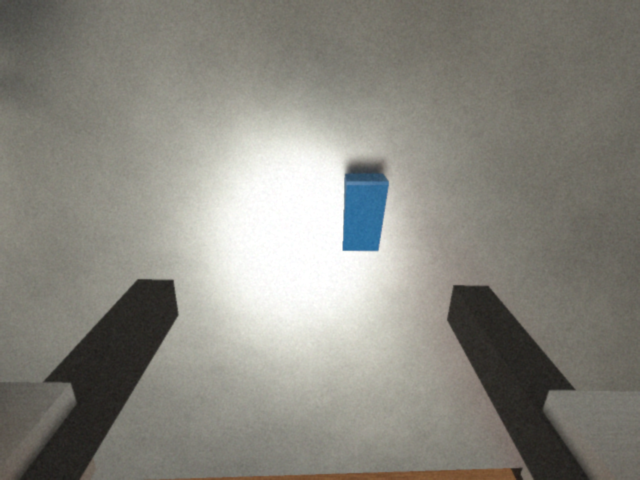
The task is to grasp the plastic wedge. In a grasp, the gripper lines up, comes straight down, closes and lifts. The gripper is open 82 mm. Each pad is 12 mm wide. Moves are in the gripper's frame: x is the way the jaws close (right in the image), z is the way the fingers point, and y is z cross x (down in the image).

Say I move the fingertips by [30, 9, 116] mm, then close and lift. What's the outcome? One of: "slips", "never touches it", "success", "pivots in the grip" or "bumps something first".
success

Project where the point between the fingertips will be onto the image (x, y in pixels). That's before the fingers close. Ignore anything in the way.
[366, 209]
